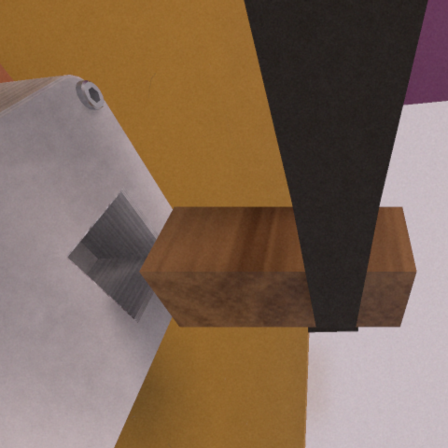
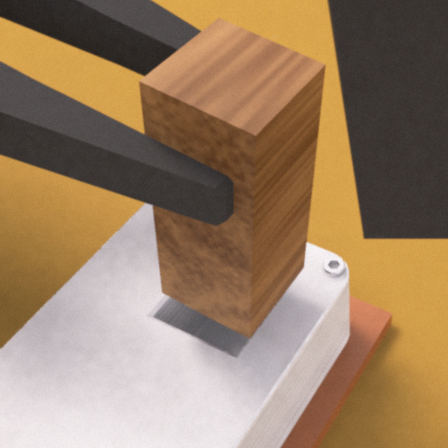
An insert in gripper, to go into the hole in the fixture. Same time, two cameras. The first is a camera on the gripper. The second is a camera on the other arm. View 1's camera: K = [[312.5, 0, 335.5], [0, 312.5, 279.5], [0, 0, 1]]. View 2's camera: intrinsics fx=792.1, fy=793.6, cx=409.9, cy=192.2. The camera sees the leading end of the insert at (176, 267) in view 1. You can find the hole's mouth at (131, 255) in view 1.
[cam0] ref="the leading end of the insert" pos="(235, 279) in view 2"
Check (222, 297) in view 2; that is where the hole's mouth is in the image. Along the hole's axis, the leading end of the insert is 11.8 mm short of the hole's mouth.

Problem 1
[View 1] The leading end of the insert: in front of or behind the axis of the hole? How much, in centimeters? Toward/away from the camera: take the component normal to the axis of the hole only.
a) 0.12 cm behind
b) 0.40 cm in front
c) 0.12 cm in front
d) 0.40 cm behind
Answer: d

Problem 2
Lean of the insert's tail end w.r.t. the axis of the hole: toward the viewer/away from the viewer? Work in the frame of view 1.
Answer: away

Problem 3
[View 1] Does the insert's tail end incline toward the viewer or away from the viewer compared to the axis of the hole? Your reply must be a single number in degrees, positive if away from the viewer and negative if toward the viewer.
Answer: 6

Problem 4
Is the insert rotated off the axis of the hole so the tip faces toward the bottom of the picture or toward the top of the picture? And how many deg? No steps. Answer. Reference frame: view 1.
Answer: 3 degrees up

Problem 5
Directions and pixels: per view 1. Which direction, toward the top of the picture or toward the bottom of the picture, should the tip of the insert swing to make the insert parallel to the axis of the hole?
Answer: down
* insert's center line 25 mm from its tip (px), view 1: (256, 267)
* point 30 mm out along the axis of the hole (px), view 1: (225, 251)
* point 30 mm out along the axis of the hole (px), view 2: (207, 226)
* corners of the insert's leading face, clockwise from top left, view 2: (221, 226), (304, 267), (249, 338), (161, 292)
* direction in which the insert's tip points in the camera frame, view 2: [-0.16, 0.68, 0.72]
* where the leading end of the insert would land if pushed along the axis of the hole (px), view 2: (239, 305)
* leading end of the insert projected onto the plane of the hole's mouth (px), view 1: (142, 269)
